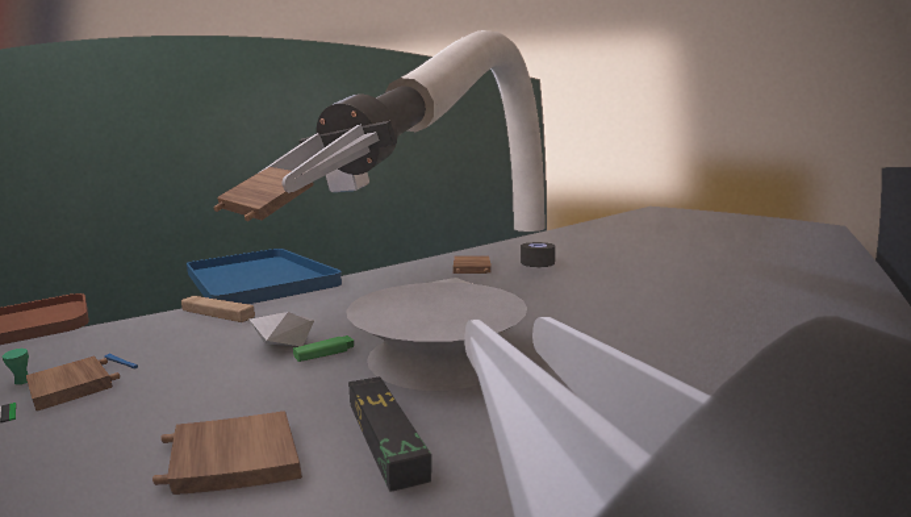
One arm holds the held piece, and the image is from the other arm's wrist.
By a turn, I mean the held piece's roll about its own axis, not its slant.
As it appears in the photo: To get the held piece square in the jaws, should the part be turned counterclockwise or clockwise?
counterclockwise
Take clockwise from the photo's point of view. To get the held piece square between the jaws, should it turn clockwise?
no
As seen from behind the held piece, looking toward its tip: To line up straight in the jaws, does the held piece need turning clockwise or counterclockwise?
clockwise
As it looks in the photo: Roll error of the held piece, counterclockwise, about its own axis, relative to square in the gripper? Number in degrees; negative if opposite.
-15
